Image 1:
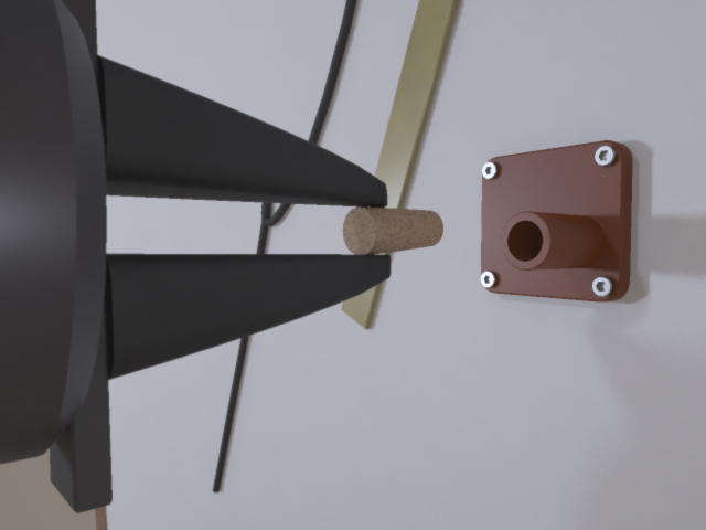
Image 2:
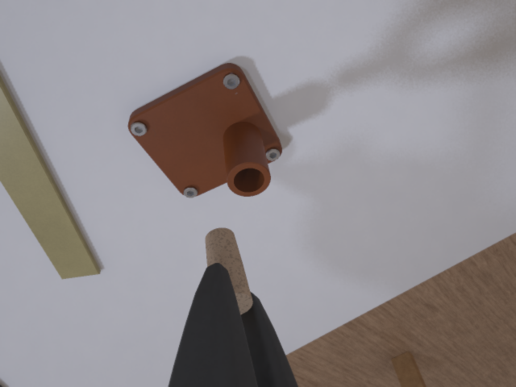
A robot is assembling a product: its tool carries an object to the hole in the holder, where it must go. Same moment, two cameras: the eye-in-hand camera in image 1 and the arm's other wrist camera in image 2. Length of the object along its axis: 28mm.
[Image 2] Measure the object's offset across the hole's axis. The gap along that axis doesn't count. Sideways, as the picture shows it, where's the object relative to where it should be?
Too far left
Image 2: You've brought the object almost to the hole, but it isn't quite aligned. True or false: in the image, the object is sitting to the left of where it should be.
True
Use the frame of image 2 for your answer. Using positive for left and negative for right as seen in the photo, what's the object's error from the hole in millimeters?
+13.6 mm
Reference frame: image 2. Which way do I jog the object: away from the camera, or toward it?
toward
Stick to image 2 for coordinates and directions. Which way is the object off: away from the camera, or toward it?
away
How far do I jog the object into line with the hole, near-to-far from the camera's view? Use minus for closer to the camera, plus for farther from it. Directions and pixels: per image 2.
-2.0 mm
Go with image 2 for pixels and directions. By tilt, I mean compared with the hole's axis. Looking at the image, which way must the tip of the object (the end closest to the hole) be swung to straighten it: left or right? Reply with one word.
right
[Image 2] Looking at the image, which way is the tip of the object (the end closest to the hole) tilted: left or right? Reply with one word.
left
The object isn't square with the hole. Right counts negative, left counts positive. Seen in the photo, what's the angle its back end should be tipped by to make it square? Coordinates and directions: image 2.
5.0°
